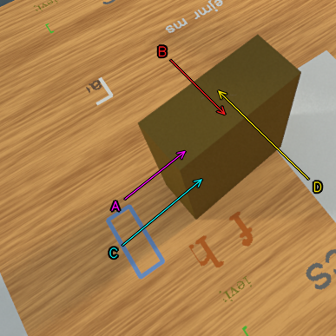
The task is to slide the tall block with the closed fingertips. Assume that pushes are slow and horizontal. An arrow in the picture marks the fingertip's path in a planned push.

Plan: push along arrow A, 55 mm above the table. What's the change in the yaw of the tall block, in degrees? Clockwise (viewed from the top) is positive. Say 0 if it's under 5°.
0
